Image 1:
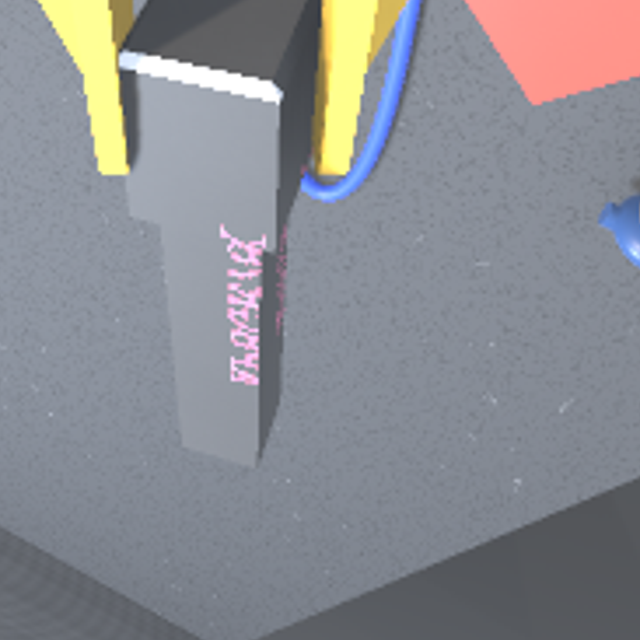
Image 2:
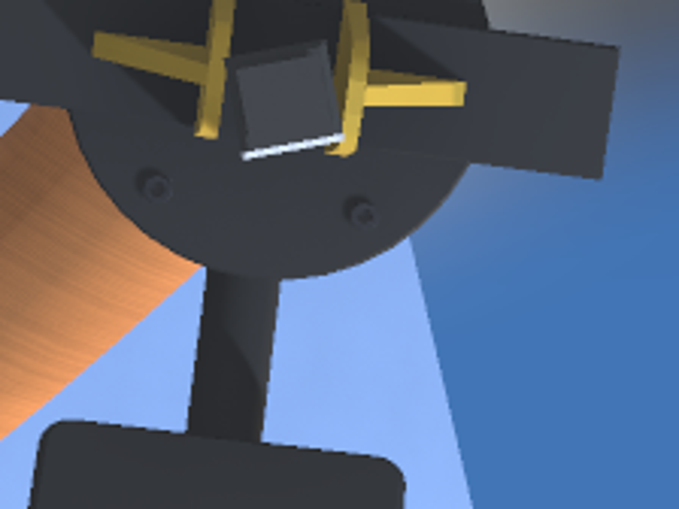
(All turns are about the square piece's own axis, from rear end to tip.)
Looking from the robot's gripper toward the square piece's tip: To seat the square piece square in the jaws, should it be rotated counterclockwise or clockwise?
Counterclockwise
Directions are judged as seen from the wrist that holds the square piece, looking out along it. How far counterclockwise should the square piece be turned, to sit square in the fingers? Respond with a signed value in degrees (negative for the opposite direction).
18.3
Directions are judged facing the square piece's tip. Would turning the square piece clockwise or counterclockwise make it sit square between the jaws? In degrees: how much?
18.3° clockwise
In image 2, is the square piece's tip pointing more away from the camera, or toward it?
Toward
